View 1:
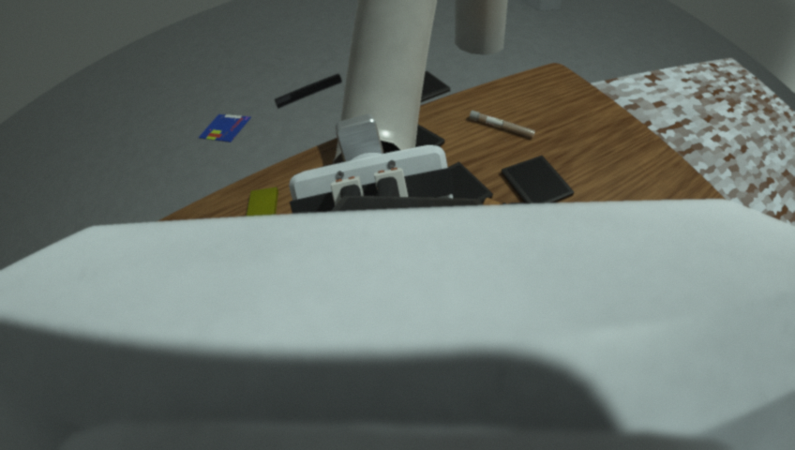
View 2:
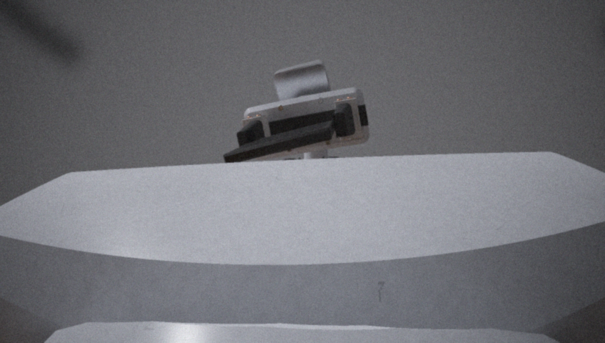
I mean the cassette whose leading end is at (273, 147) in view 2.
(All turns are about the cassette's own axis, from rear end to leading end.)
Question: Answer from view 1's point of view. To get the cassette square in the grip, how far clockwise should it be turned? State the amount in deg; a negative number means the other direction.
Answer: -4.0
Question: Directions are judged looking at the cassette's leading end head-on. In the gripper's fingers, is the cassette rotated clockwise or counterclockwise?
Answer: counterclockwise
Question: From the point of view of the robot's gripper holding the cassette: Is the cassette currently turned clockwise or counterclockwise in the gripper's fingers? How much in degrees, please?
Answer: clockwise, 4.0 degrees
